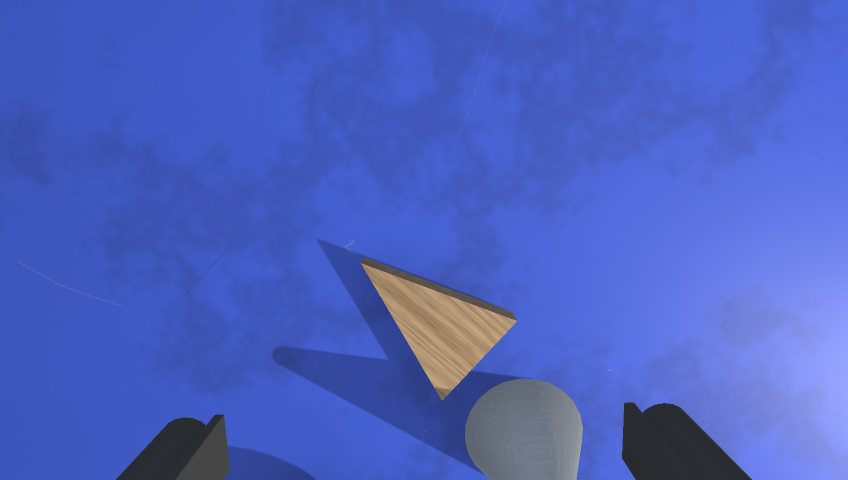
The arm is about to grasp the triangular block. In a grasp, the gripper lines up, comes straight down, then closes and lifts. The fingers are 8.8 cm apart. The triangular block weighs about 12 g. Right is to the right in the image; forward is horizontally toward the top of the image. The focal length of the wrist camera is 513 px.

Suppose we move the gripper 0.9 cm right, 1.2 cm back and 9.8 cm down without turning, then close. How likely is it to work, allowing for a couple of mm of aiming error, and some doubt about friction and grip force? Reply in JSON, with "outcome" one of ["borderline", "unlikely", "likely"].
{"outcome": "unlikely"}

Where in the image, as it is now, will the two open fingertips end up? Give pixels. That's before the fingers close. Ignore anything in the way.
(340, 334) and (552, 328)

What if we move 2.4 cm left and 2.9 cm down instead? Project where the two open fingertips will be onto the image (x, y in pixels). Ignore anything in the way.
(181, 383) and (497, 373)

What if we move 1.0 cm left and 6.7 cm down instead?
(271, 334) and (521, 326)

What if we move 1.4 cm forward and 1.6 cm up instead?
(191, 421) and (659, 407)

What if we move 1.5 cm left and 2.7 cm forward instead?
(151, 328) and (562, 315)

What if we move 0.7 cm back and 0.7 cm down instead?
(241, 451) and (608, 440)

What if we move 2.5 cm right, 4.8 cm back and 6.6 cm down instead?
(372, 460) and (612, 453)
